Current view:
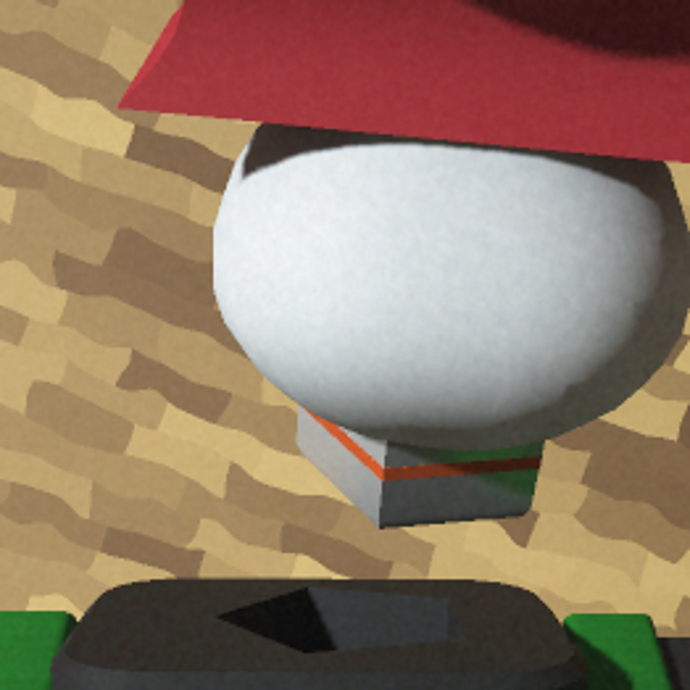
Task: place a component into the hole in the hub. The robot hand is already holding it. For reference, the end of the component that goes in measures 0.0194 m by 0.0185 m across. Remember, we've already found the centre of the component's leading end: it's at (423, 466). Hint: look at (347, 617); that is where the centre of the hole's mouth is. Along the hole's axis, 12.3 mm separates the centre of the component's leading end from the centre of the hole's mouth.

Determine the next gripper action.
Swing the component's back end 4° left and 23° to the far side, pivoting on its tip. Roll it 4° counterclockwise, as seen from its back end. Shift the component 5.9 mm left. Then guide it straight in.
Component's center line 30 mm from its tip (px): (478, 38)
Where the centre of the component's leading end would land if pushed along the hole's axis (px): (418, 617)
